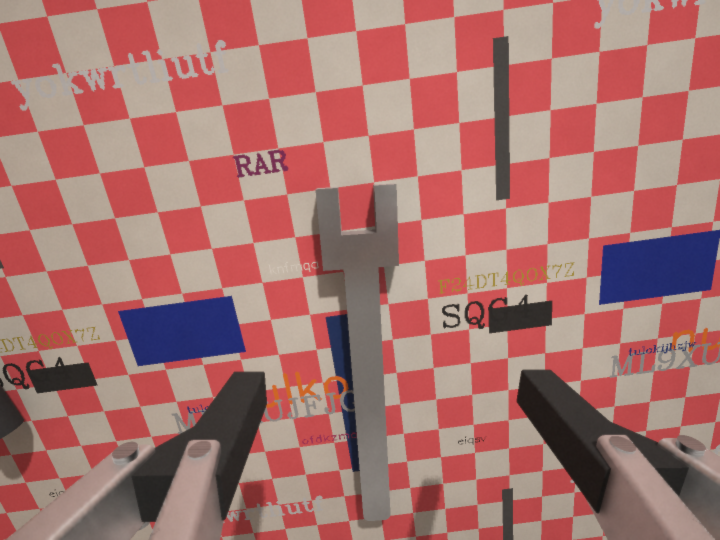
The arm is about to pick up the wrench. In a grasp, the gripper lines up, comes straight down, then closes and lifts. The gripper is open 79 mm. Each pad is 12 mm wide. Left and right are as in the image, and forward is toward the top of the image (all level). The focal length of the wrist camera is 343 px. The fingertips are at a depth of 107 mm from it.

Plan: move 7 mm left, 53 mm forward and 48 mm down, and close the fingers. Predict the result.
It's held firmly, and lifts cleanly.

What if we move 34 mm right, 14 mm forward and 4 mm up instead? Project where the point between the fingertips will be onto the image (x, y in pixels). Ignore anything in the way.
(513, 351)
